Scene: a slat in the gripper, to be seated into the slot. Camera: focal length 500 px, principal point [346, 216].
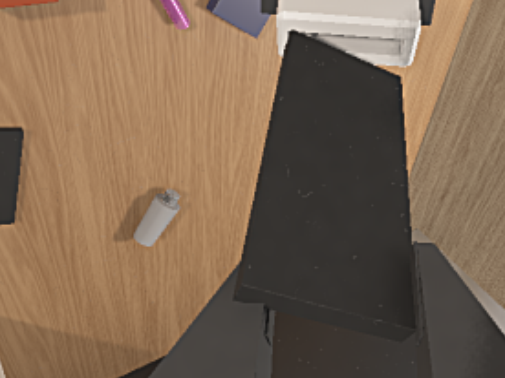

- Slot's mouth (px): [345, 43]
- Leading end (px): [344, 61]
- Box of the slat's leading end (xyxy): [284, 28, 401, 91]
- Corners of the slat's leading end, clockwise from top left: [292, 28], [401, 76], [391, 91], [284, 45]
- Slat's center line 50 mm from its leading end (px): [337, 164]
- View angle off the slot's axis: 40.7 deg
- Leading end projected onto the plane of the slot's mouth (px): [344, 40]
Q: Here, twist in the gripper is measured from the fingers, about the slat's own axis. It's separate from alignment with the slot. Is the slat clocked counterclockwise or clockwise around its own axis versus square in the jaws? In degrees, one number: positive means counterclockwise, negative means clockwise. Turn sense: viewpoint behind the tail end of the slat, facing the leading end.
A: -25.0
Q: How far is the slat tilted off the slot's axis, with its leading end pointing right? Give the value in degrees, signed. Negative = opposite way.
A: 1.3
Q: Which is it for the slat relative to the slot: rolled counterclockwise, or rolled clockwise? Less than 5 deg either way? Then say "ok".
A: Clockwise
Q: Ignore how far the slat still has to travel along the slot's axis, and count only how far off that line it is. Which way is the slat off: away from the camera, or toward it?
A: toward
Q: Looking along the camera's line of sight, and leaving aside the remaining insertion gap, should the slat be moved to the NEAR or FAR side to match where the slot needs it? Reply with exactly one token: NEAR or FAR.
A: FAR
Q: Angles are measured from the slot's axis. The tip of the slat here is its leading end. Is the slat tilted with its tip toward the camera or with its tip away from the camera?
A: It's tilted 9.7° with its tip away from the camera.
